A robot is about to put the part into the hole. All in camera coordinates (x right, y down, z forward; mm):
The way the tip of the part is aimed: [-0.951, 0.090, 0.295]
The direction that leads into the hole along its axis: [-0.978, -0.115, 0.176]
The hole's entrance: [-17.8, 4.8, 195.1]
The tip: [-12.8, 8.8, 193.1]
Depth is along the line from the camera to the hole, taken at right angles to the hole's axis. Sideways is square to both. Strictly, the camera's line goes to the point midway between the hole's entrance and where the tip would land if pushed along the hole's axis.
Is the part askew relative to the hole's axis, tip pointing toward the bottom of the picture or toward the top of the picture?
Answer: down
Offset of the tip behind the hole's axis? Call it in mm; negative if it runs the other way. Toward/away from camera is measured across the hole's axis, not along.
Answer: -0.9
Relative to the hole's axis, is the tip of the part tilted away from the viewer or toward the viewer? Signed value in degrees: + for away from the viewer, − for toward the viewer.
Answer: 7.9
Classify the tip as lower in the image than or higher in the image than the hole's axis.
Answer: lower
